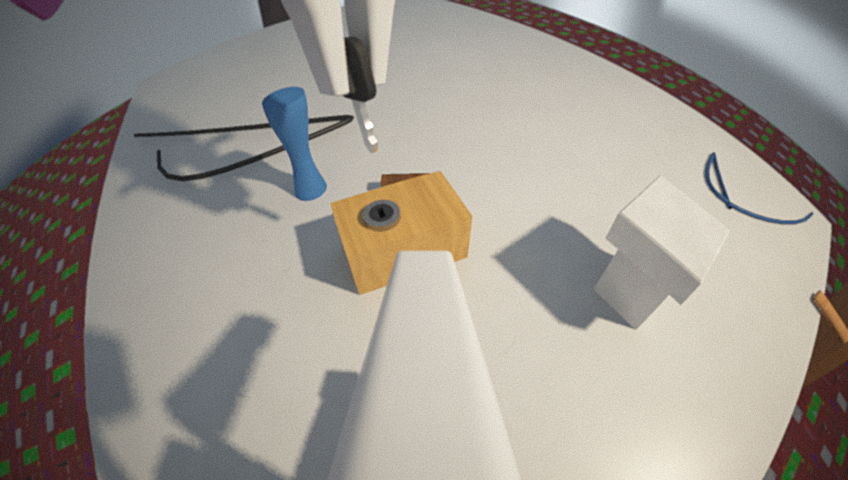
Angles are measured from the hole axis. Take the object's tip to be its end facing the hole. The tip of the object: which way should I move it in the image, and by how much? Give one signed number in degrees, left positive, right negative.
7°
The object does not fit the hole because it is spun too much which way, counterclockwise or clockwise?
counterclockwise
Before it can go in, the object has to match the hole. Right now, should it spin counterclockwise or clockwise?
clockwise
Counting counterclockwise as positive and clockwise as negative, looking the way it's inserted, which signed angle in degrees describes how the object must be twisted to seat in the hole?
-20°
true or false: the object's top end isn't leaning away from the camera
false
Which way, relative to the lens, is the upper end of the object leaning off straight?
Away from the lens
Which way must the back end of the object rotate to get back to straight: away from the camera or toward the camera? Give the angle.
Toward the camera, 8°
